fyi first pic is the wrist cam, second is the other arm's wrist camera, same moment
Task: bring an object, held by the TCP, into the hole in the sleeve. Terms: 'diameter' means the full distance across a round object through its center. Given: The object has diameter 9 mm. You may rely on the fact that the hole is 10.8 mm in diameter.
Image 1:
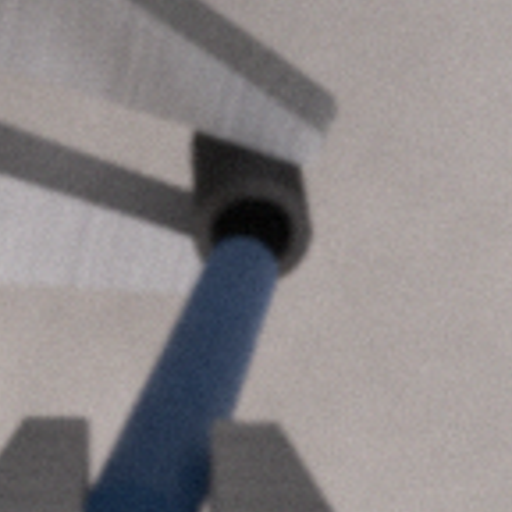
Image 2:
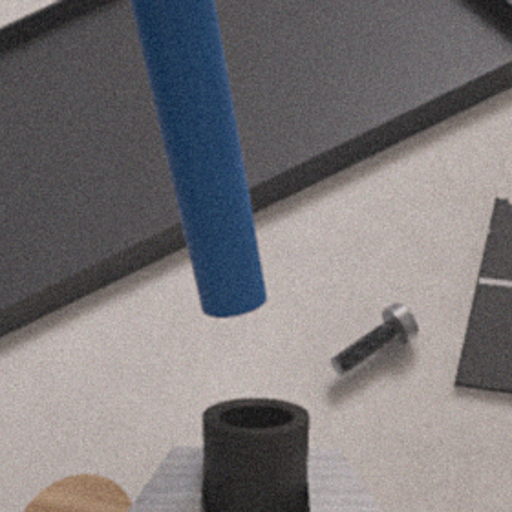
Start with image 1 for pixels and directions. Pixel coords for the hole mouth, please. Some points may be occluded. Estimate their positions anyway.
(252, 234)

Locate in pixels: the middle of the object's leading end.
(240, 274)

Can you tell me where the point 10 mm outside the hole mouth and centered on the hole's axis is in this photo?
(255, 272)

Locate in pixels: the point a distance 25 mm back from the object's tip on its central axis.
(212, 342)

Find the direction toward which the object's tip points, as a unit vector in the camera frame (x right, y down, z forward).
[0.19, -0.36, 0.91]

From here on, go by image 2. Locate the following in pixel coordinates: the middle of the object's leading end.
(234, 303)

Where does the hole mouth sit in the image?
(255, 414)

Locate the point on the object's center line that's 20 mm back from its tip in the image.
(202, 148)

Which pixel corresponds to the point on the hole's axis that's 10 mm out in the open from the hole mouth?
(256, 348)

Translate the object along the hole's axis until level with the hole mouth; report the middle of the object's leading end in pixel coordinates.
(234, 421)

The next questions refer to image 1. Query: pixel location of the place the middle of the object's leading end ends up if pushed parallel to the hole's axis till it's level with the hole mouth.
(235, 210)

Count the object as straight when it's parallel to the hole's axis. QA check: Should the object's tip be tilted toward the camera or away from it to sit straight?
The tip should be tilted 13.8° toward the camera.

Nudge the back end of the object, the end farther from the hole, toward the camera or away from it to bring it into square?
Away from it

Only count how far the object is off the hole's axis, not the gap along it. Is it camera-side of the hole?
Yes.

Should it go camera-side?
No.

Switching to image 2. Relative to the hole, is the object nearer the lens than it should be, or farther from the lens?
Nearer

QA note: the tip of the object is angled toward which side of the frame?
Right

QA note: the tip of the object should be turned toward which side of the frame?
Left

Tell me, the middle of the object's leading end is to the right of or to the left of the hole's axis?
Left

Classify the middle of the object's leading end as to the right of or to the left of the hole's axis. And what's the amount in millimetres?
Left, 3.1 mm
